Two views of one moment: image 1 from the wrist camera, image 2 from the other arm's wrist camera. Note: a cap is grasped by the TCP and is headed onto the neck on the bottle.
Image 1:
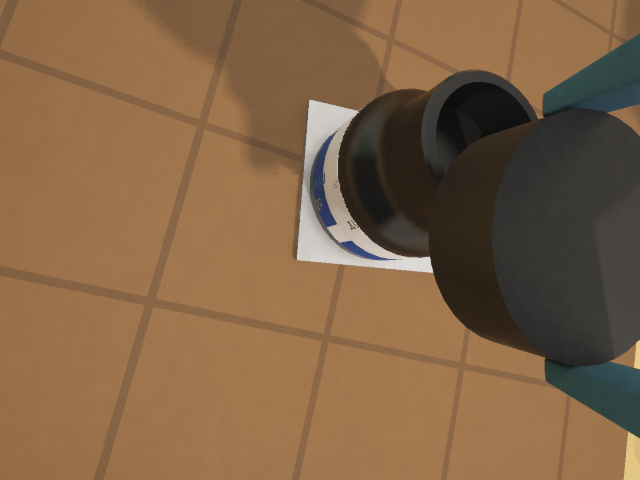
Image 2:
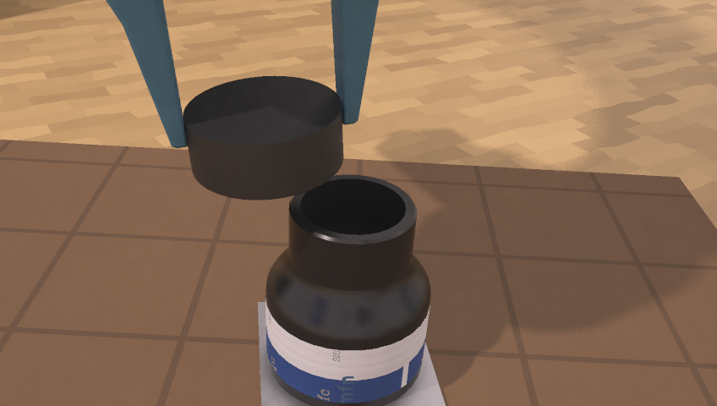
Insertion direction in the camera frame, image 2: [-0.05, 0.85, 0.53]
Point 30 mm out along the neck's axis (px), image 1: (610, 95)
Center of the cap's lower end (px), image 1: (516, 237)
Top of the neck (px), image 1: (489, 144)
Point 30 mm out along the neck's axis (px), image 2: (358, 112)
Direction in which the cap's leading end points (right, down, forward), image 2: [0.02, 0.84, 0.55]
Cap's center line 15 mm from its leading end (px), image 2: (263, 112)
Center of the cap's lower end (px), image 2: (268, 159)
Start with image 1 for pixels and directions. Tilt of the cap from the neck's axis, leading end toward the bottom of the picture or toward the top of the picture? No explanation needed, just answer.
Up
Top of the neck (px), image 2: (353, 205)
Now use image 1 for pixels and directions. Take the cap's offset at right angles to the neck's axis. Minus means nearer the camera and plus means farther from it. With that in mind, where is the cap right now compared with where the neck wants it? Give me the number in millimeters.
-13 mm
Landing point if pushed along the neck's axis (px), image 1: (472, 242)
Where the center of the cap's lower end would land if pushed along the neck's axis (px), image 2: (269, 199)
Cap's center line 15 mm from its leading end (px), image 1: (585, 237)
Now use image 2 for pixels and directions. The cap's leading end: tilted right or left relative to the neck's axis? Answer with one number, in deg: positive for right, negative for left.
4
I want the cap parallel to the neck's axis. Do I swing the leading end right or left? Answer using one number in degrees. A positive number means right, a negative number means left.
-4
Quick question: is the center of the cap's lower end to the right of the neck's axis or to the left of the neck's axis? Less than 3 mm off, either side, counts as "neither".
Left
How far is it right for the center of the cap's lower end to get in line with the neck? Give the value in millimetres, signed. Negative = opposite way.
25
